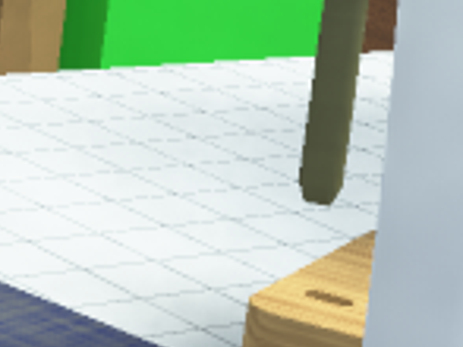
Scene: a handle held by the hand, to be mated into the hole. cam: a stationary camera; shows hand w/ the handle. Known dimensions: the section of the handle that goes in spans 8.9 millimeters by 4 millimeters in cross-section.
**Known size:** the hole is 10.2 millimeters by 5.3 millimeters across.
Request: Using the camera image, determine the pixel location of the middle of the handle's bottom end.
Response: (317, 204)
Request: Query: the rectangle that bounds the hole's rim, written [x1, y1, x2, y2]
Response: [304, 290, 354, 306]
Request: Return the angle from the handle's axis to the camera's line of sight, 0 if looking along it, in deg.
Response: 86
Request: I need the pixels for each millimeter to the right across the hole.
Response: 5.2
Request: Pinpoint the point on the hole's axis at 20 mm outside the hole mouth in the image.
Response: (344, 198)
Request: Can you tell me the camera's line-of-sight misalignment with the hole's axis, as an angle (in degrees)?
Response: 73
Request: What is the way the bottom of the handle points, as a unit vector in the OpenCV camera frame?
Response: [-0.14, 0.99, 0.01]
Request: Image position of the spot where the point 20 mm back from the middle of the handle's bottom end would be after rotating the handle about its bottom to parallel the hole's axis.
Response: (332, 104)
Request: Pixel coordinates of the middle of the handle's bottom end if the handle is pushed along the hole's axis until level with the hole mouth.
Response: (305, 282)
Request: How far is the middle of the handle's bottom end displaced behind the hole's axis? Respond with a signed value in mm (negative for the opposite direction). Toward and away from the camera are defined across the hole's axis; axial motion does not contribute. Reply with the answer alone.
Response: 7.8
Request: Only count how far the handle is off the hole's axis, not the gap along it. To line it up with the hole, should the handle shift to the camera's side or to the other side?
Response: the camera's side
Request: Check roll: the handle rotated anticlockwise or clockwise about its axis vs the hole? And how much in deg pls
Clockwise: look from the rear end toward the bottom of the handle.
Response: Can't tell exactly from this view: somewhere between 12° clockwise and 21° anticlockwise. I'd look again from closer, or from another side.
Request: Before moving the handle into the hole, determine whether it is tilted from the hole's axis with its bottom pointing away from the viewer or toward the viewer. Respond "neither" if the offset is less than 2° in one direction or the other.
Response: toward
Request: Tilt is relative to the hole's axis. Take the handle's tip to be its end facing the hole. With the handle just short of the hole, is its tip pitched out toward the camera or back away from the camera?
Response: Out toward the camera
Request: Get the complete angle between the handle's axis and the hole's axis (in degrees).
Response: 12
